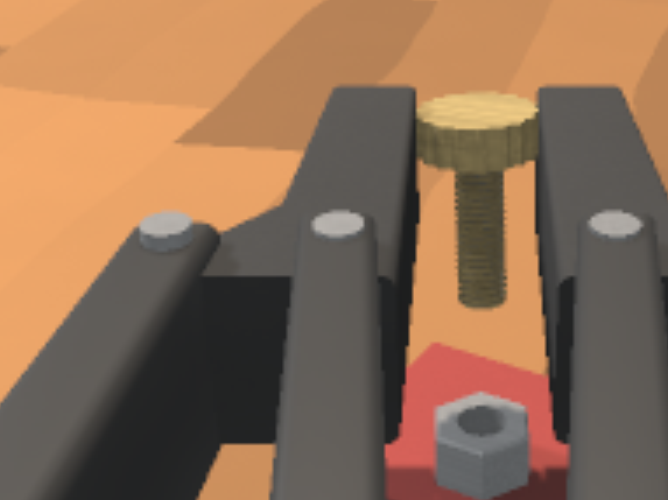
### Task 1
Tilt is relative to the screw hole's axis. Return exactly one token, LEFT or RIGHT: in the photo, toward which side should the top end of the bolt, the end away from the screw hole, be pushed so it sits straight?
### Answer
RIGHT
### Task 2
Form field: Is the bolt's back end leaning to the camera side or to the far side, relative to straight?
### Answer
The back end leans 6° to the far side.
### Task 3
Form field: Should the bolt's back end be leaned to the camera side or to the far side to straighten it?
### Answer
The back end should be leaned 6° to the camera side.
